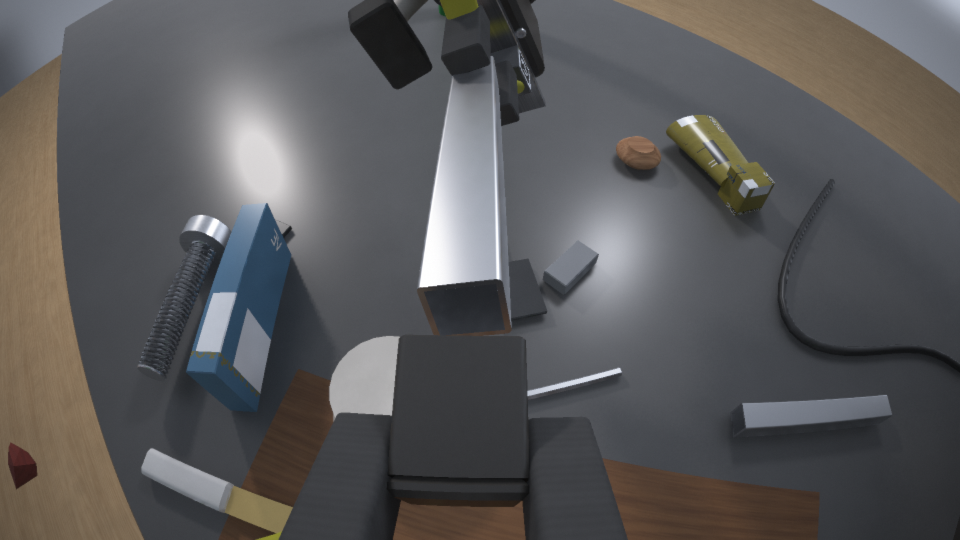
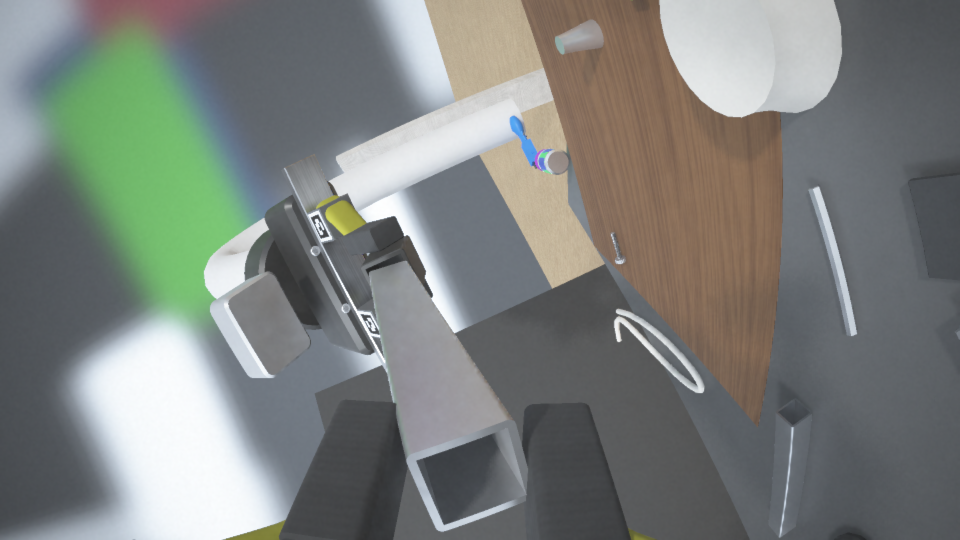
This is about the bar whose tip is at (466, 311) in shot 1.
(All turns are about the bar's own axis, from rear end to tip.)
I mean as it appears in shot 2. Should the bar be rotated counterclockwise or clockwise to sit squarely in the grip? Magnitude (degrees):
Clockwise, 15 degrees

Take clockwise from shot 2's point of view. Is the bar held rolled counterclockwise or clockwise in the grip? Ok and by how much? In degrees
Counterclockwise, 15 degrees

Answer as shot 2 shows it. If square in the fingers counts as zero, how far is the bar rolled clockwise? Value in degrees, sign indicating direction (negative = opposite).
-15
